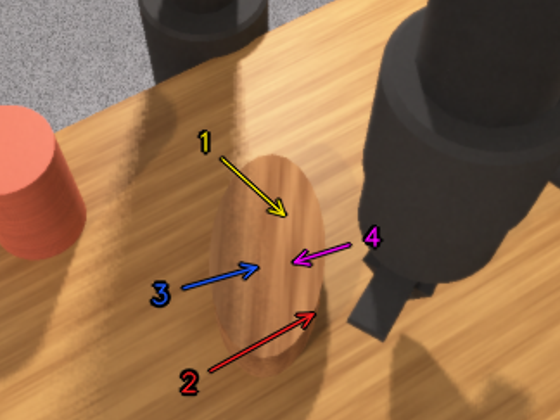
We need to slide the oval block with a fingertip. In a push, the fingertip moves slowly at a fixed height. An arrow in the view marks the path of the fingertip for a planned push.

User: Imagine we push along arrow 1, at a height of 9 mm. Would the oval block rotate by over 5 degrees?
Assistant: Yes
